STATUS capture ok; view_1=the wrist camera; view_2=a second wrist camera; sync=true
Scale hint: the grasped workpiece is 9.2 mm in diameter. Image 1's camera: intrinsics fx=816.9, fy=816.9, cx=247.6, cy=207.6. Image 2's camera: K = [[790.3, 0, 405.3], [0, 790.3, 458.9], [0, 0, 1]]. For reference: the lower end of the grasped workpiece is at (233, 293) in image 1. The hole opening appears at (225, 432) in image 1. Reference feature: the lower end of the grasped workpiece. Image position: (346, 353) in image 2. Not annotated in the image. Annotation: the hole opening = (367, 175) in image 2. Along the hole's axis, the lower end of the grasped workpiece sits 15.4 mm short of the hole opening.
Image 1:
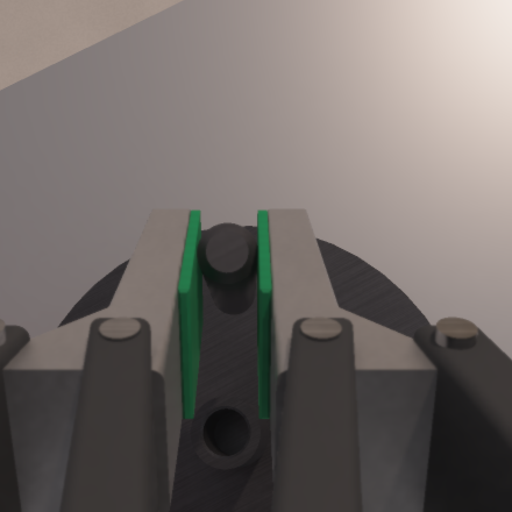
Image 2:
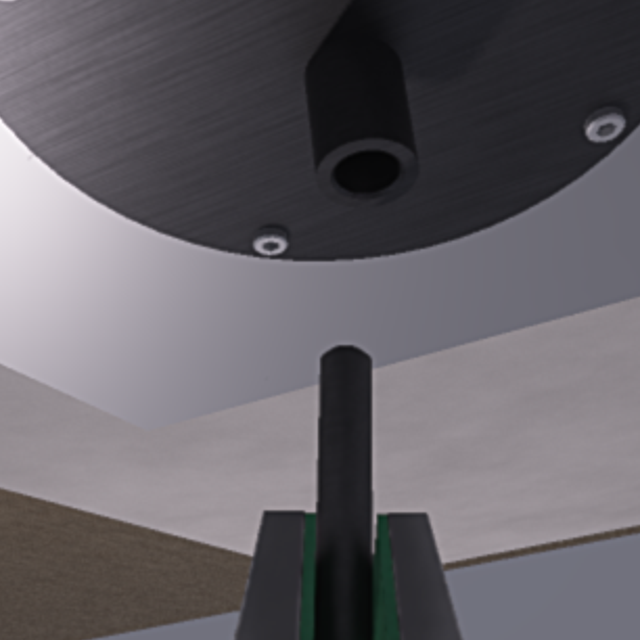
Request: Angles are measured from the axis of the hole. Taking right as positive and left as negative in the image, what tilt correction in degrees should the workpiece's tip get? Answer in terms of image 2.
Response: -6°
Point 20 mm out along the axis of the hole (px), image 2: (384, 293)
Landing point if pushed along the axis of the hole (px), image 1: (242, 305)
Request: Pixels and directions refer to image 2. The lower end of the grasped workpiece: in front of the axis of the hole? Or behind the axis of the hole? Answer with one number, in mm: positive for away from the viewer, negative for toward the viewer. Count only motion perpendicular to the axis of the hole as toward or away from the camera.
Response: 27.1
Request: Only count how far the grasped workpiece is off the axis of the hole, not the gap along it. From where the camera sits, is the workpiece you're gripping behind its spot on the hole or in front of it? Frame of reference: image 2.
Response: Behind
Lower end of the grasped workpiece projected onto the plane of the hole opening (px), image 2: (336, 277)
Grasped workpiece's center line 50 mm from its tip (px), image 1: (227, 255)
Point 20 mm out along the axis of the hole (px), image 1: (210, 430)
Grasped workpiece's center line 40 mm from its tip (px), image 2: (343, 576)
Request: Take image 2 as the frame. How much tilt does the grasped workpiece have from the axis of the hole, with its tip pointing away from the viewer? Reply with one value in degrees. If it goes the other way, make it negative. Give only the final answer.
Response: 5
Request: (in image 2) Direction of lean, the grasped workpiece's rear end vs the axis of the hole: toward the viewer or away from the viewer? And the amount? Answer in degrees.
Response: Toward, 5°
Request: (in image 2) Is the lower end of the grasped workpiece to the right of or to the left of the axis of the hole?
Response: Left
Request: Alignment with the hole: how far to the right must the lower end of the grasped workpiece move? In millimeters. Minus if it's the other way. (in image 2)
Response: 7.2
